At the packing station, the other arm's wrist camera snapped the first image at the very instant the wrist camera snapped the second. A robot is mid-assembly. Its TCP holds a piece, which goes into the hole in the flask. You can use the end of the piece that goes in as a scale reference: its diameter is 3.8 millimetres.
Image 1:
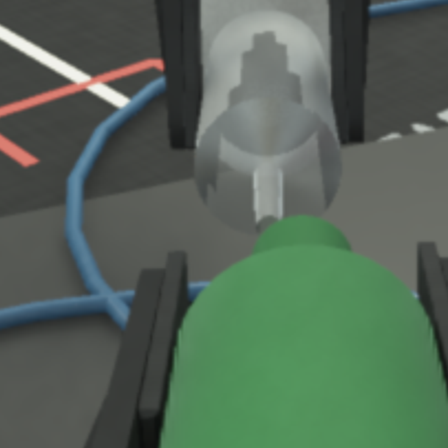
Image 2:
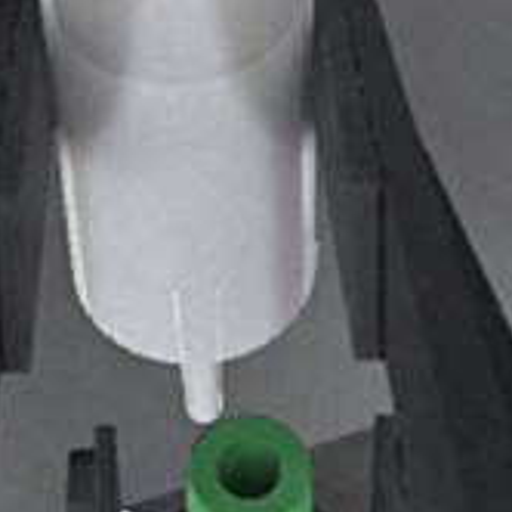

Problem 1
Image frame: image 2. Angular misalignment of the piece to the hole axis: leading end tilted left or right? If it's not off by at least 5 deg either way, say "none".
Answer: none
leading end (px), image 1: [269, 227]
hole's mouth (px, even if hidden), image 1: [302, 261]
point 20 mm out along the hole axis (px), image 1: [299, 194]
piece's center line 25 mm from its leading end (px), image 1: [267, 155]
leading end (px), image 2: [204, 406]
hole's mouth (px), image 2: [248, 469]
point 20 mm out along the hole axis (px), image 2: [246, 329]
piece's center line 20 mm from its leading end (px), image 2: [194, 255]
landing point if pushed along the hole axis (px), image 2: [207, 472]
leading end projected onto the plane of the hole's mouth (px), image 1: [268, 262]
